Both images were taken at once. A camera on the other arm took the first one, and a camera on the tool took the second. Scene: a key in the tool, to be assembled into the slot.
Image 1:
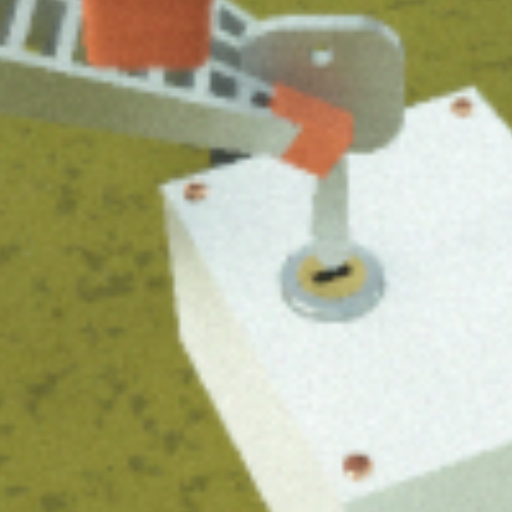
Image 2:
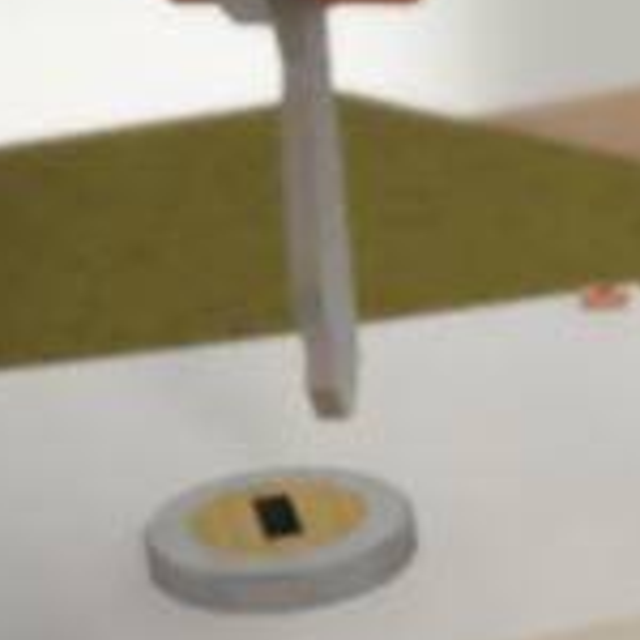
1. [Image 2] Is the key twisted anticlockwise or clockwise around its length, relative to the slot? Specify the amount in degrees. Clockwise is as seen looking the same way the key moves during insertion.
Clockwise, 26.2°
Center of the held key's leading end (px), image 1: (331, 264)
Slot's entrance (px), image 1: (332, 274)
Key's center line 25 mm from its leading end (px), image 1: (326, 162)
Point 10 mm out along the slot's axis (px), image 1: (330, 236)
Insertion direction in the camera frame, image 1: [0.09, 0.79, 0.60]
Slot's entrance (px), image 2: (277, 516)
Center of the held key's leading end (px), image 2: (336, 414)
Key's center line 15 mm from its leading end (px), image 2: (314, 208)
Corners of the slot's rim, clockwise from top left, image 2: (250, 499), (288, 493), (306, 534), (265, 541)
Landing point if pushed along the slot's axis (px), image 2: (350, 517)
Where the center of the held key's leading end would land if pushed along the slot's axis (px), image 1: (332, 295)
